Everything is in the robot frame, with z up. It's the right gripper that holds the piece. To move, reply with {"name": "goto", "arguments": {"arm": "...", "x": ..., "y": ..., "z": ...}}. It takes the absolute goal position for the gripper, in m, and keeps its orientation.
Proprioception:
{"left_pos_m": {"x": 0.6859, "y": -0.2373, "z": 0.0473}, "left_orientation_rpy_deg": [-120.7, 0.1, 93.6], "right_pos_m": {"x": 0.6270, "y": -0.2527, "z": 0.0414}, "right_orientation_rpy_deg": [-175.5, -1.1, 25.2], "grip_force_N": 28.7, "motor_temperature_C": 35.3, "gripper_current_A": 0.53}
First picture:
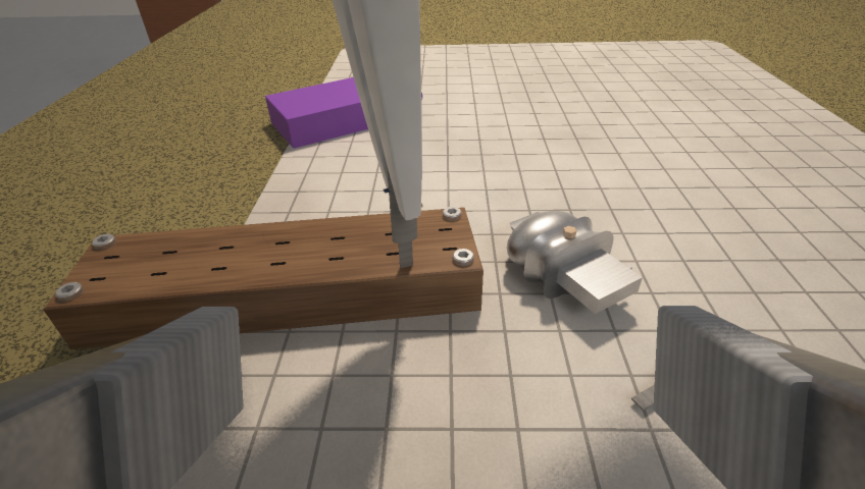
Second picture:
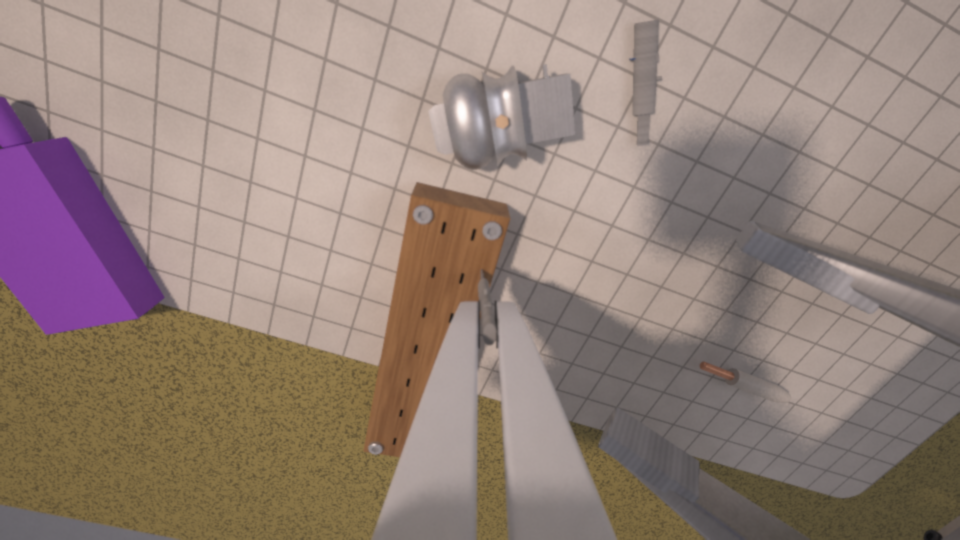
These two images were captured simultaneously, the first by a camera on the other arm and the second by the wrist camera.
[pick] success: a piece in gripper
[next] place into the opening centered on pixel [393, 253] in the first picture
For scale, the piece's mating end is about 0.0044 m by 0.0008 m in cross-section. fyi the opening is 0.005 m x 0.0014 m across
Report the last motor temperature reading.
35.3 C
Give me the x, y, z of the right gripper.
{"x": 0.6270, "y": -0.2527, "z": 0.0414}
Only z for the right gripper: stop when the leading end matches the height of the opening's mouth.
{"name": "goto", "arguments": {"arm": "right", "x": 0.6270, "y": -0.2527, "z": 0.0412}}
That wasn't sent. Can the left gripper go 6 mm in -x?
{"name": "goto", "arguments": {"arm": "left", "x": 0.6799, "y": -0.2373, "z": 0.0473}}
